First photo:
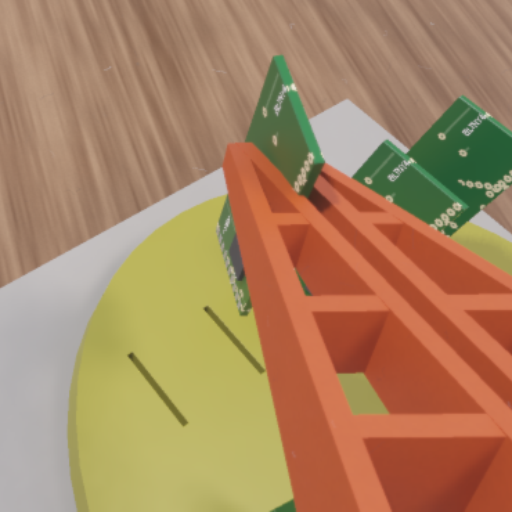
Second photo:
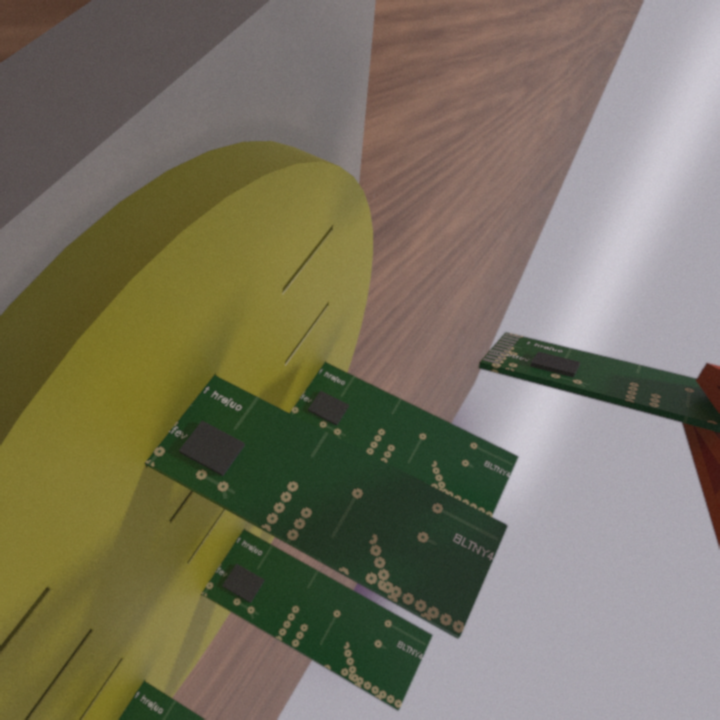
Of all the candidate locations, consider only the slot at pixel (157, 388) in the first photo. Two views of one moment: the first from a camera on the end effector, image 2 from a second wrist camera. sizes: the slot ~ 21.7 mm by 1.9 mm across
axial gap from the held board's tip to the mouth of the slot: 44 mm
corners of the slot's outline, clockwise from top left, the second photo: (332, 224), (332, 230), (283, 293), (282, 288)
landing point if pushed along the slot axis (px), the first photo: (171, 346)
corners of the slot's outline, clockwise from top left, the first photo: (127, 355), (132, 351), (188, 422), (183, 426)
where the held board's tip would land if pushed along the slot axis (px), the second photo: (322, 271)
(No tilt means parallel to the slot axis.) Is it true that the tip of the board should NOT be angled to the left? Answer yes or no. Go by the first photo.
no
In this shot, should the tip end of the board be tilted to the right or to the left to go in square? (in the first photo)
It should be tilted to the left.
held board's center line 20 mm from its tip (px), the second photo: (581, 371)
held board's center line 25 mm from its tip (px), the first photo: (250, 223)
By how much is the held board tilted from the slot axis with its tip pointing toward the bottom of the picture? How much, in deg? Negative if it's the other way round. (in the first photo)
-4
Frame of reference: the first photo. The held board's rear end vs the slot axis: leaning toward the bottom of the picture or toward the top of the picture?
down
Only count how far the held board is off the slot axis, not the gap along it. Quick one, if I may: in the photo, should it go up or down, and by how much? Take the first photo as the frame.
Down, 12 mm
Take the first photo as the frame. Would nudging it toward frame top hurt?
Yes
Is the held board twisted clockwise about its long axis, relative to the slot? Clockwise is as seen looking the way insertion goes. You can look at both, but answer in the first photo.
yes
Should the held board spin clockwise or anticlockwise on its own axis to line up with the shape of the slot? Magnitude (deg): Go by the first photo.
29° anticlockwise
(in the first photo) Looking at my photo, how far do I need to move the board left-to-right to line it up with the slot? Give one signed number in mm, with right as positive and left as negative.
-6 mm
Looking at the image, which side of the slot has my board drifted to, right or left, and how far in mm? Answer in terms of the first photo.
Right, 6 mm
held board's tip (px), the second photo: (492, 349)
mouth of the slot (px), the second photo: (308, 258)
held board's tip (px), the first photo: (230, 271)
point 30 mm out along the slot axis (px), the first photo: (195, 343)
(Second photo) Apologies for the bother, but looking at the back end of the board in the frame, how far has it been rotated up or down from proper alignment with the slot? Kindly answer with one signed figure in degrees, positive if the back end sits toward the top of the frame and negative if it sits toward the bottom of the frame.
+10°
